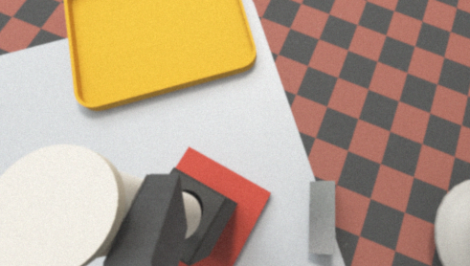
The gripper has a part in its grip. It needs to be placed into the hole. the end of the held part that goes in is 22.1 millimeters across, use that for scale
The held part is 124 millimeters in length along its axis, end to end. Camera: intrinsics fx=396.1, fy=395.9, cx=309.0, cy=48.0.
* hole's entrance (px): [182, 210]
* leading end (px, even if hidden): [178, 216]
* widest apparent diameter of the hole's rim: 45 px
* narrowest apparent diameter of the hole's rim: 40 px
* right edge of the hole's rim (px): [203, 210]
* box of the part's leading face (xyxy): [157, 195, 199, 238]
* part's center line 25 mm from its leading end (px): [166, 215]
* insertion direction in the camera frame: [-0.09, 0.40, 0.91]
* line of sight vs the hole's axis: 12°
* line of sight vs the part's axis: 12°
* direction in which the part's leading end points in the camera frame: [-0.09, 0.40, 0.91]
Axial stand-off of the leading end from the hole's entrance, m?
Unclear when looking along the axis: about 0.0110 to 0.0370 m. A side view would help.
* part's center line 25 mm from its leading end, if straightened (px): [165, 215]
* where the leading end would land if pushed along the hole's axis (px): [189, 217]
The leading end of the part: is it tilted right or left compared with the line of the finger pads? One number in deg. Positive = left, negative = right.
4
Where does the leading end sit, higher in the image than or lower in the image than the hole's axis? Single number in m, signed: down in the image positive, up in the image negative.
0.0032
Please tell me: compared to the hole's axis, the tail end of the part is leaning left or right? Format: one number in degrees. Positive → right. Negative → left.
0
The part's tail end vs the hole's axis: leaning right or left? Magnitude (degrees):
0°
